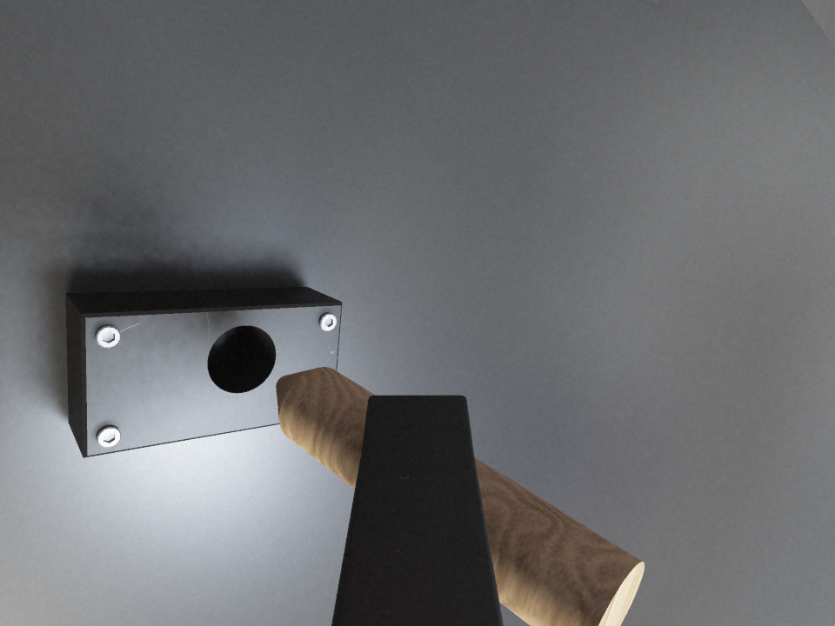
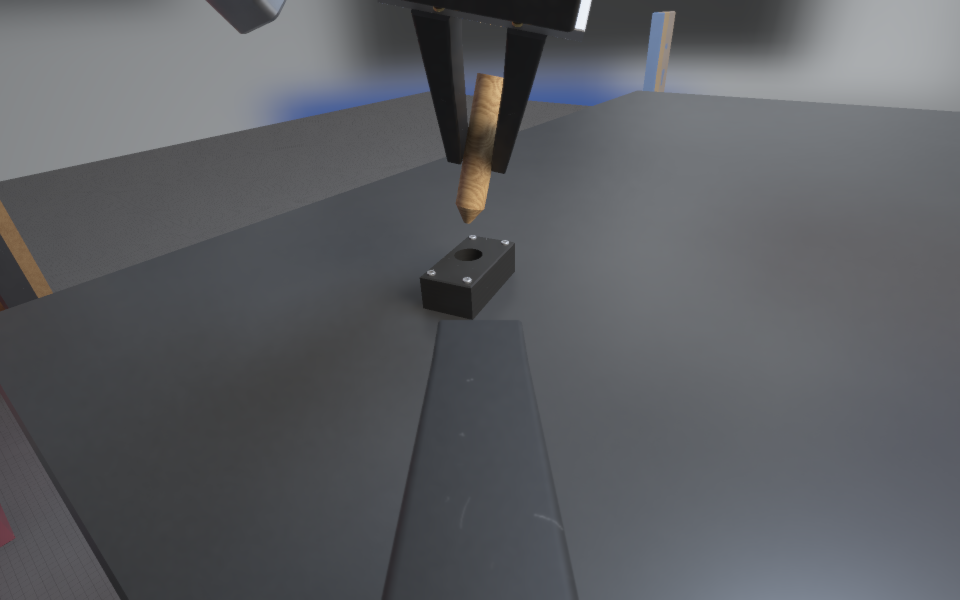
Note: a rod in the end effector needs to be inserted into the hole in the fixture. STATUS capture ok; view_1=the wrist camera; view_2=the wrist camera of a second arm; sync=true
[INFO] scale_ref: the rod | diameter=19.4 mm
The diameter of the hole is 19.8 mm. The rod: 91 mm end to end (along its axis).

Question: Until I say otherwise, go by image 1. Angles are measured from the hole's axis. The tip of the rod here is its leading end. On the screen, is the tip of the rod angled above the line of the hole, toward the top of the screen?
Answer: Yes
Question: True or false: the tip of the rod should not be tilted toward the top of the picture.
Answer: True
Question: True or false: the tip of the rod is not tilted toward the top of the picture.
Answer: False
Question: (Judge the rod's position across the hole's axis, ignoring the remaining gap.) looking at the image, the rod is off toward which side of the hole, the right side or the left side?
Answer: the right side
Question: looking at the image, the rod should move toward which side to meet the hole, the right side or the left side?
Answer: the left side
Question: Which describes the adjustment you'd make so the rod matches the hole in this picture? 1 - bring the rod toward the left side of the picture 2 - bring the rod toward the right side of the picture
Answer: 1
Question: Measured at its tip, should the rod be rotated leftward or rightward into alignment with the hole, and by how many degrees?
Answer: Rightward, 11°
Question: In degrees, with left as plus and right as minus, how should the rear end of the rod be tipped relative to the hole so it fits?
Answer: +11°
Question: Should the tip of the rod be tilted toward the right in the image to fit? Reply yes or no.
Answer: yes
